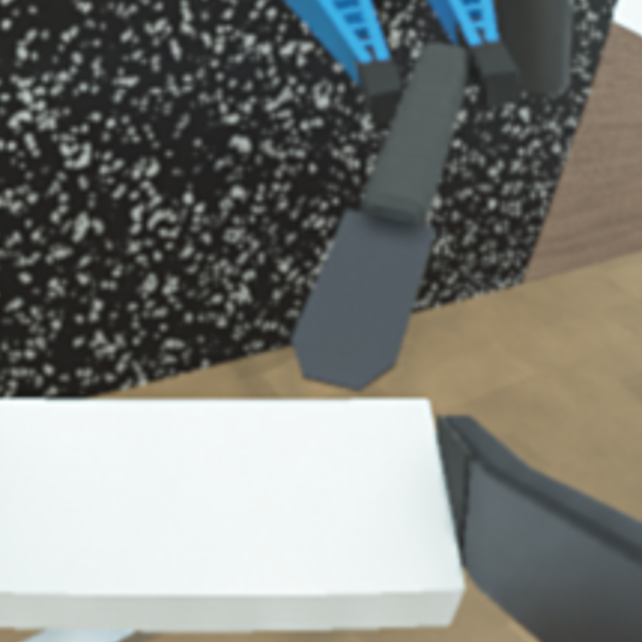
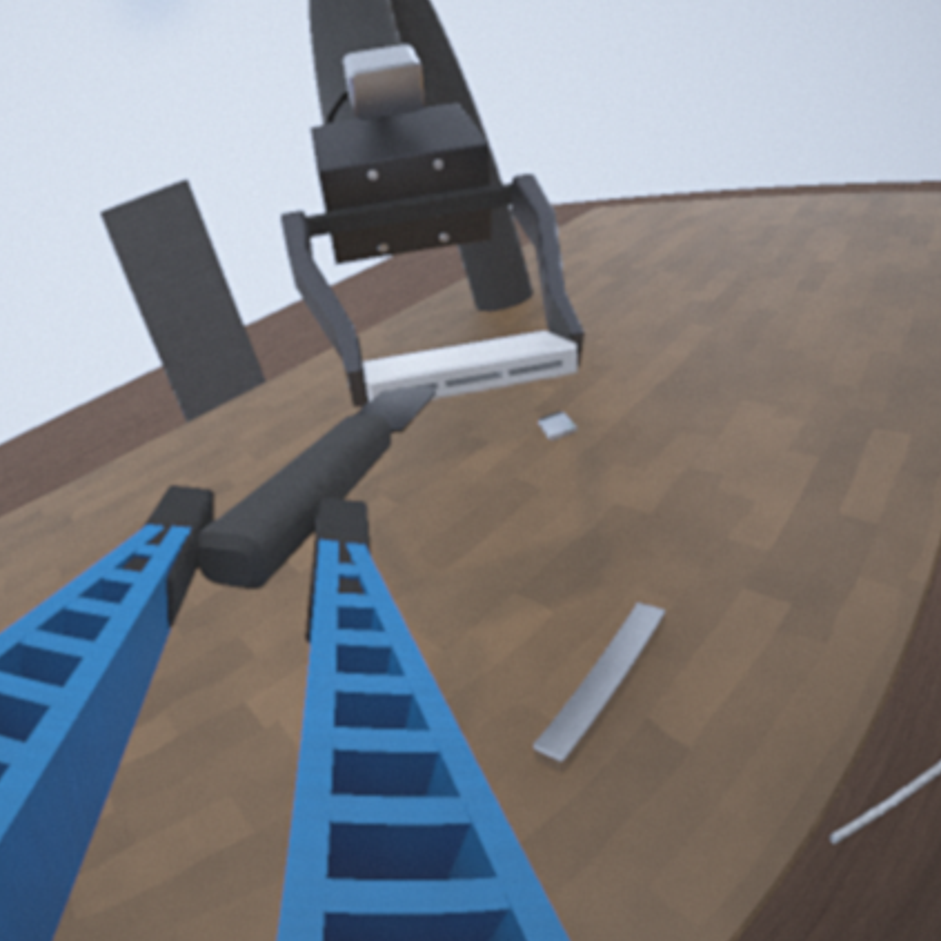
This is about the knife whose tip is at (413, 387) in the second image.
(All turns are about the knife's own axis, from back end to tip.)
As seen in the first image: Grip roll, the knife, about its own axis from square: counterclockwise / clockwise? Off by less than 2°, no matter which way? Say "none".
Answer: Clockwise
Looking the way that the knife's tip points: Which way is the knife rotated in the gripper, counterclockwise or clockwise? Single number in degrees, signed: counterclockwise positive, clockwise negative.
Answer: 12
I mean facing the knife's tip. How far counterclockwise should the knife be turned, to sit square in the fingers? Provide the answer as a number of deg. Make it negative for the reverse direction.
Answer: 12
